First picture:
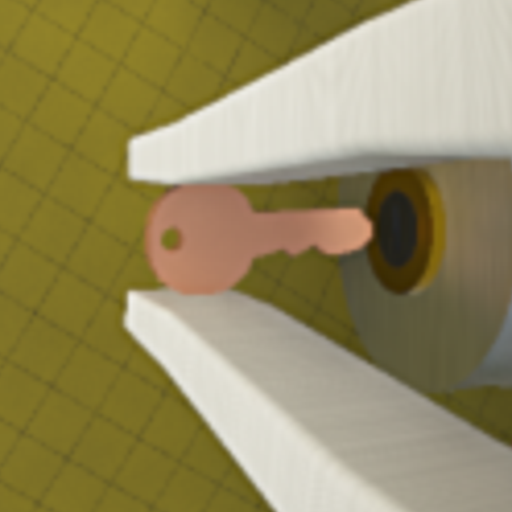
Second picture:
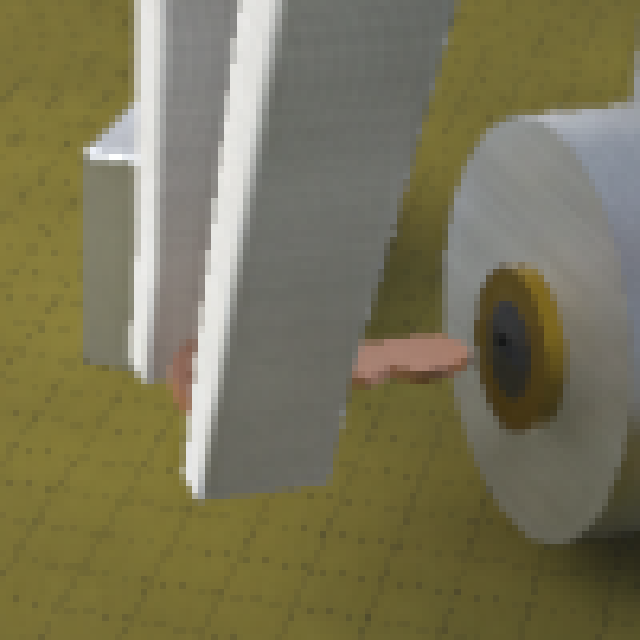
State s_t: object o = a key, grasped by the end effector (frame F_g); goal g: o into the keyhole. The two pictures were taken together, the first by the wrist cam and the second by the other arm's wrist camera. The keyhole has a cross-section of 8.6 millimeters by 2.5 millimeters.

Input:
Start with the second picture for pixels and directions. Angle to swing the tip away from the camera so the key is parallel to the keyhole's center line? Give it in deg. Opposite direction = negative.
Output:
0

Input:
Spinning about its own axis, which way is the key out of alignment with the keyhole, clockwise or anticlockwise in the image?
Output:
It's out clockwise.

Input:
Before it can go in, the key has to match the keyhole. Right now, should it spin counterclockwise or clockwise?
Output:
counterclockwise
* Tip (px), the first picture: (368, 230)
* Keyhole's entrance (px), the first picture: (396, 229)
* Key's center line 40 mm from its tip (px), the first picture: (165, 238)
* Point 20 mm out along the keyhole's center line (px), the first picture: (304, 233)
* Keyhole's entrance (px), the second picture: (509, 350)
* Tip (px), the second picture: (466, 354)
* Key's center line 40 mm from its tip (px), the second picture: (197, 387)
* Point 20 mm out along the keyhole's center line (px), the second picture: (377, 366)
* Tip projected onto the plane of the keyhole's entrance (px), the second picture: (509, 349)
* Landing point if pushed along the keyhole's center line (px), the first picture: (397, 229)
